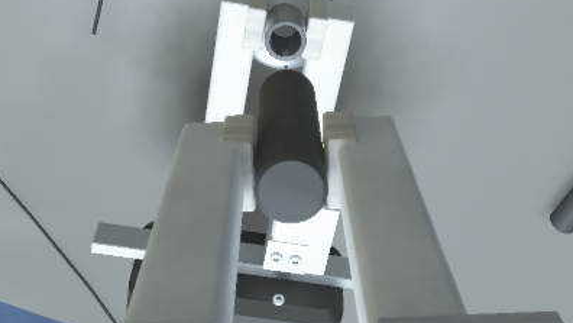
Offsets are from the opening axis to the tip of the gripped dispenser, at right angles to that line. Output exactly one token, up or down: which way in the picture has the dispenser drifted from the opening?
down
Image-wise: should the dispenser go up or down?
Up
